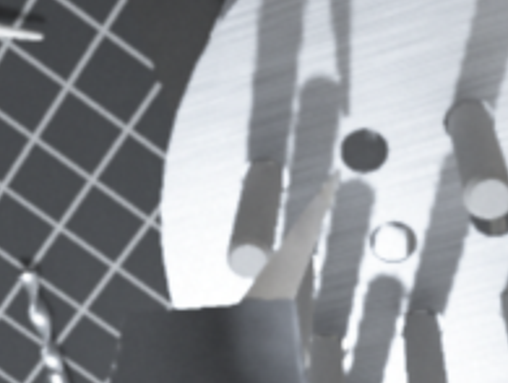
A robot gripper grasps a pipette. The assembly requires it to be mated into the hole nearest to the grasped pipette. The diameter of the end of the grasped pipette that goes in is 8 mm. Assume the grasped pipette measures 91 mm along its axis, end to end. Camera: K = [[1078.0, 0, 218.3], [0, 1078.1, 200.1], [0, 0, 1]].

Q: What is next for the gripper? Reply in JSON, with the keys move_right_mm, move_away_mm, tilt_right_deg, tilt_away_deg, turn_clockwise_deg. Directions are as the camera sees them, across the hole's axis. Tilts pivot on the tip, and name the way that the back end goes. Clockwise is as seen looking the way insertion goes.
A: {"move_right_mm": 4.9, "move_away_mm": -0.9, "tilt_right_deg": 12, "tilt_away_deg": -2, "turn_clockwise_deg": 0}
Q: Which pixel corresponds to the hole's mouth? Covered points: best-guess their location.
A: (364, 151)
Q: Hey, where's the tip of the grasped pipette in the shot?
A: (339, 171)
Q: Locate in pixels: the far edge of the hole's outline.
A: (364, 174)
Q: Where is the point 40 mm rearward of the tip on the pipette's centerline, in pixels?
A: (283, 272)
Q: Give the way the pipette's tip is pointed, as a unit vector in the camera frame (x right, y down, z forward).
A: [0.32, -0.43, 0.84]
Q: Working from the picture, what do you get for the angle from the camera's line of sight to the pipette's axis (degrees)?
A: 28°
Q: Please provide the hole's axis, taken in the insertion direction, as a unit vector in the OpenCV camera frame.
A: [0.11, -0.41, 0.90]
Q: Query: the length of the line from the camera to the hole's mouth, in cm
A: 21.7 cm
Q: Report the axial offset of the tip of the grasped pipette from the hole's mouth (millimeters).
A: 8.2 mm
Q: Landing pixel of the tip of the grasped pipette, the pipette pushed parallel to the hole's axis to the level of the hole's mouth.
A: (339, 155)
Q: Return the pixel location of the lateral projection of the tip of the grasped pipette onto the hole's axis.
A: (364, 167)
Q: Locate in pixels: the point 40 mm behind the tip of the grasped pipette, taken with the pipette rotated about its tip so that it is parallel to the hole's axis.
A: (336, 268)
